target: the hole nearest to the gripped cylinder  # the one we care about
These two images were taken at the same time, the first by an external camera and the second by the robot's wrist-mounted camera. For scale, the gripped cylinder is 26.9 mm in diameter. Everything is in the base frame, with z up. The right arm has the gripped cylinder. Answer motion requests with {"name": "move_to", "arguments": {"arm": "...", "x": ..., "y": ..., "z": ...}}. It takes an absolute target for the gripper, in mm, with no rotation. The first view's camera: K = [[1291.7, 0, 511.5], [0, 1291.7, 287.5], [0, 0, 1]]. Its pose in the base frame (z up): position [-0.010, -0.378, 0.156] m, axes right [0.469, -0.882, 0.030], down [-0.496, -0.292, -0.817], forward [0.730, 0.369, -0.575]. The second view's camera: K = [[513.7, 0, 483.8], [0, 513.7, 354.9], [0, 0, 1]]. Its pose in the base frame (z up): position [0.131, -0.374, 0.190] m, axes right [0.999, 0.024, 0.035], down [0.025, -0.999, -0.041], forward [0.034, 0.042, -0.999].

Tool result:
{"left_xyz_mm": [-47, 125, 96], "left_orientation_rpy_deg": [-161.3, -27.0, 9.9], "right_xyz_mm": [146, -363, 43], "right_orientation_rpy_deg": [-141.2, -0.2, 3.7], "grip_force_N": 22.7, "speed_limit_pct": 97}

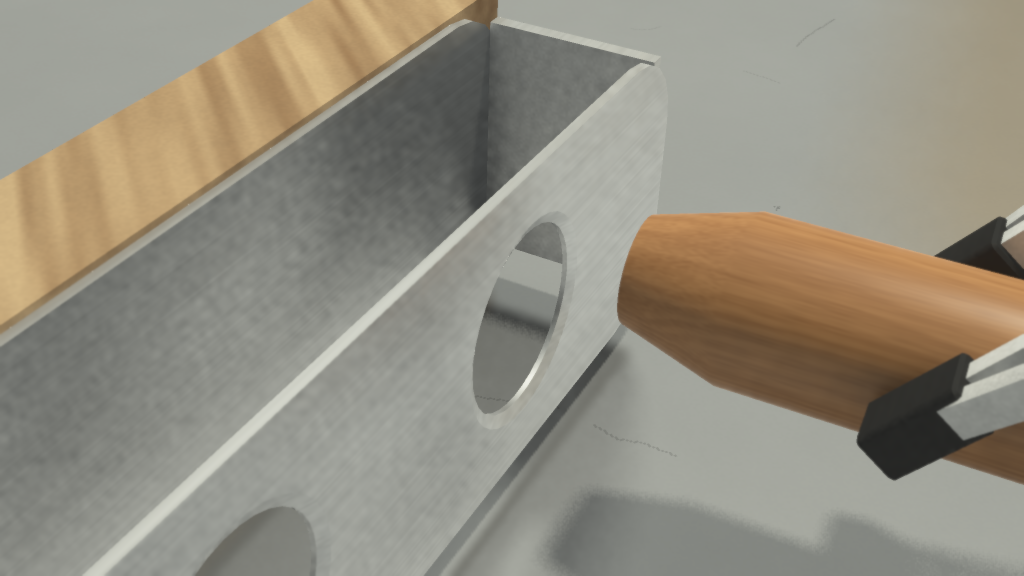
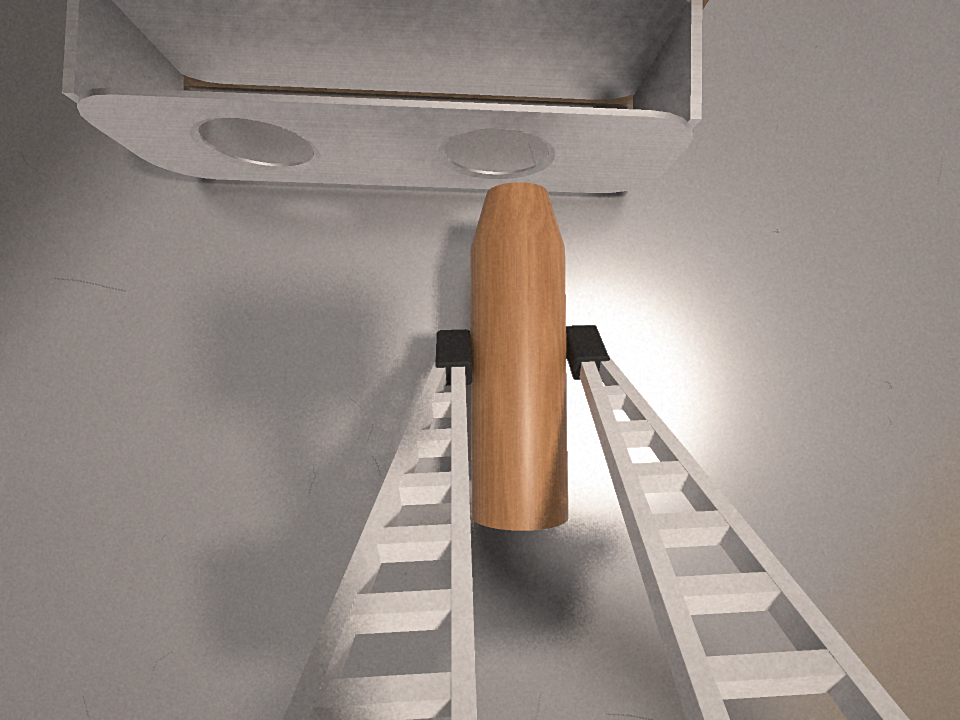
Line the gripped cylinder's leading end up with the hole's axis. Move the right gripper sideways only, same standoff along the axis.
{"name": "move_to", "arguments": {"arm": "right", "x": 140, "y": -363, "z": 31}}
